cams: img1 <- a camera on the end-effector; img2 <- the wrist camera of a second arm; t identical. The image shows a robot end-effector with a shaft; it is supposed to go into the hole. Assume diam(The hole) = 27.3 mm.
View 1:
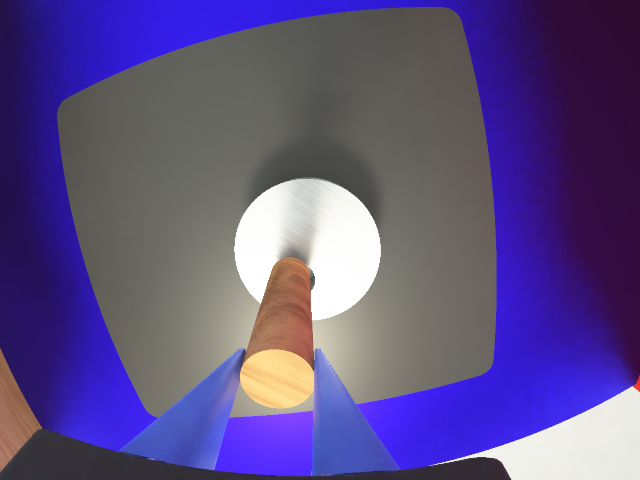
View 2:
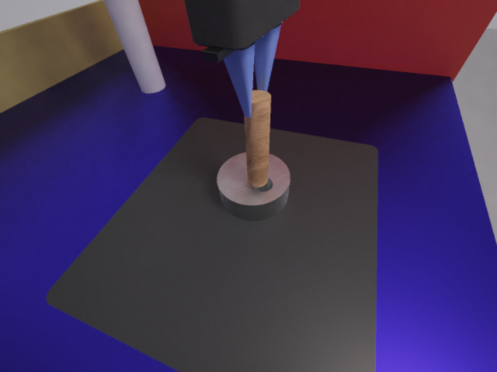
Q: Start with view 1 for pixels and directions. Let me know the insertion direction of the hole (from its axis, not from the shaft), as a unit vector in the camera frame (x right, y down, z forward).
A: [-0.02, -0.22, 0.97]
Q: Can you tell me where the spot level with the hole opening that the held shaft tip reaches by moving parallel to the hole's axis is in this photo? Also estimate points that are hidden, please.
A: (291, 272)
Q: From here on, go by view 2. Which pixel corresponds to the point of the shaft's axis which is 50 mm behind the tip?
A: (257, 150)
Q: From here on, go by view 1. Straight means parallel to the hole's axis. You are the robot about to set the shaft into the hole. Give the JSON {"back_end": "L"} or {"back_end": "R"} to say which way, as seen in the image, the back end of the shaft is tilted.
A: {"back_end": "R"}
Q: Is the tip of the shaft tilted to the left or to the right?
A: The tip is tilted to the left.
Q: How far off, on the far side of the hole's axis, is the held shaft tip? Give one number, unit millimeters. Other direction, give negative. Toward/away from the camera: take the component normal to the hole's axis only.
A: -5.0
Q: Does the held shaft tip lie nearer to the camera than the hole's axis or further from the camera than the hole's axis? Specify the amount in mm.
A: Nearer, 5.0 mm
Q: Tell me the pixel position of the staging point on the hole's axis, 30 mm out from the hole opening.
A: (293, 296)
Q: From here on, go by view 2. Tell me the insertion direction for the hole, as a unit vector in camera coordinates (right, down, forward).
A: [0.06, 0.65, 0.76]
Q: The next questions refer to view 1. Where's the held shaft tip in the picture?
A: (290, 276)
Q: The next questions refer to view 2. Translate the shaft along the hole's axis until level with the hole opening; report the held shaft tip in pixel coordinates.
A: (257, 184)
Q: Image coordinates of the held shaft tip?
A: (257, 179)
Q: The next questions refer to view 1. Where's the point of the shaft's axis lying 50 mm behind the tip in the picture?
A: (286, 306)
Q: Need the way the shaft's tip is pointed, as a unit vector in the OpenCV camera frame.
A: [-0.06, -0.23, 0.97]
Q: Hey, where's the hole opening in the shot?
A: (296, 280)
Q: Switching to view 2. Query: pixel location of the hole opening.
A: (262, 184)
